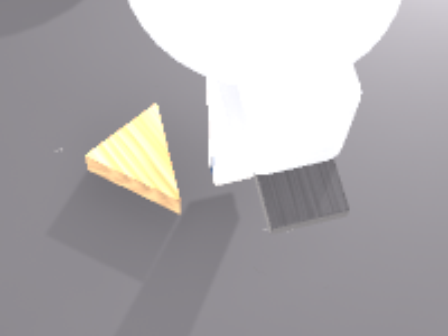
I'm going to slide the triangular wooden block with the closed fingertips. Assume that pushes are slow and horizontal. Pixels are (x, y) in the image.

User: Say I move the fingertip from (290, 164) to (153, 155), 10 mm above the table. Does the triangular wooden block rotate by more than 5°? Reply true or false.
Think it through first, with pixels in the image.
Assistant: In the image, it goes mostly left.
The center of mass is at (141, 159).
The push's line passes through the center of mass.
Pushing left, through the center of mass, slides it with almost no turn.
Answer: false
